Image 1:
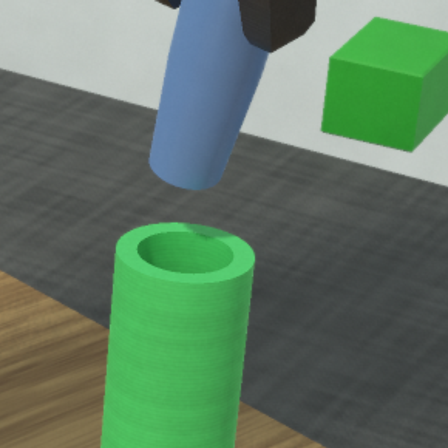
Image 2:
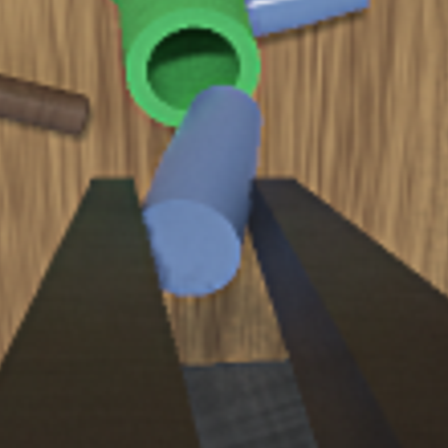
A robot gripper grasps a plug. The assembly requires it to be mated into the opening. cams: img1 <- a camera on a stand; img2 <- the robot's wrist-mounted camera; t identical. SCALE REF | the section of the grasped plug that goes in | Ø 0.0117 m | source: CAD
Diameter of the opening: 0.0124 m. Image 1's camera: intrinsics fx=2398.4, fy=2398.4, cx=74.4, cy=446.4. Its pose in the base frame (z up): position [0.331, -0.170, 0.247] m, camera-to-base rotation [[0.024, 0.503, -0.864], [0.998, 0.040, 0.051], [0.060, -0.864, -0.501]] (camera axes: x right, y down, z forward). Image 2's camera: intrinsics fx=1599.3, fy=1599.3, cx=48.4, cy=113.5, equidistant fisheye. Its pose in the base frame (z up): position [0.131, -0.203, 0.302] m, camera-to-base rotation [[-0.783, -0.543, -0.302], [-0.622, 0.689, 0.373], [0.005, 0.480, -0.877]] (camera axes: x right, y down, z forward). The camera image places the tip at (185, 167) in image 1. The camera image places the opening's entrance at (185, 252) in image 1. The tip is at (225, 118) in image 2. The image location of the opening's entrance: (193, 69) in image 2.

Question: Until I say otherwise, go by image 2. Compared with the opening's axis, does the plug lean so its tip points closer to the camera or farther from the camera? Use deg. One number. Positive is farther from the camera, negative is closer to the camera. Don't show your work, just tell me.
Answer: 4
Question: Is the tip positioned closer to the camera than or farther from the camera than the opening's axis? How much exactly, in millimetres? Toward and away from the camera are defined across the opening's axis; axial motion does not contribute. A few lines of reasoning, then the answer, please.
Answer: Image 2: tip at (225, 118), opening at (193, 69)
Image 1: tip at (185, 167), opening at (185, 252)
Let g be the gap along the axis, d the offset away from image 2's camera, and s the offset to the right in image 2
s ≈ 2.8 mm
In image 2 it looks 6.8 mm out along the axis: 0.46 g + 0.89 d - 0.01 s = 6.8
In image 1 it looks 10.6 mm out along the axis: 0.9 g + 0.36 d + 0.23 s = 10.6
Solving: g = 10.1 mm, d = 2.5 mm
=> Farther, 2.5 mm
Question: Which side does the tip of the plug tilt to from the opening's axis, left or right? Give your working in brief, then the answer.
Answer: Tip at (225, 118)
30 mm back along its center line: (186, 243)
If it were straight, that would be at (252, 250)
The difference has a component of 63.7 px left
At about 9.1 px/mm, that's 63.7 / 9.1 = 7.0 mm
Its tail end leans asin(7.0 / 30) = 13° that way, so its tip points right
=> Right
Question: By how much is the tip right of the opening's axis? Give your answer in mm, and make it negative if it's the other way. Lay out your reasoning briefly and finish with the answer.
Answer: Tip at (225, 118), opening at (193, 69)
Gap along the axis ≈ 10.1 mm
Pushed straight in, it lands at (217, 81)
Its miss has a component of 21.2 px right
Scale that way ≈ 7.62 px/mm
Offset = 21.2 / 7.62 = 2.8 mm
=> 2.8
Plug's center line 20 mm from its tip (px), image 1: (224, 33)
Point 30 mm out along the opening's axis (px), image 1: (206, 27)
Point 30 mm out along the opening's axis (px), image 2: (215, 189)
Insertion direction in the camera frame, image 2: [-0.01, -0.48, 0.88]
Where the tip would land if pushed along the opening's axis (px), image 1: (178, 239)
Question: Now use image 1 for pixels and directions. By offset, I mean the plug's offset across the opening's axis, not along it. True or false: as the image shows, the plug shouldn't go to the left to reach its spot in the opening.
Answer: True
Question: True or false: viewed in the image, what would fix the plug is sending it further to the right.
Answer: True
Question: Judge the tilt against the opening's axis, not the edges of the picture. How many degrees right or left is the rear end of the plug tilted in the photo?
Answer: 9° right.
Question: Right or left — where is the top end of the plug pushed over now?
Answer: It is pushed over to the right.
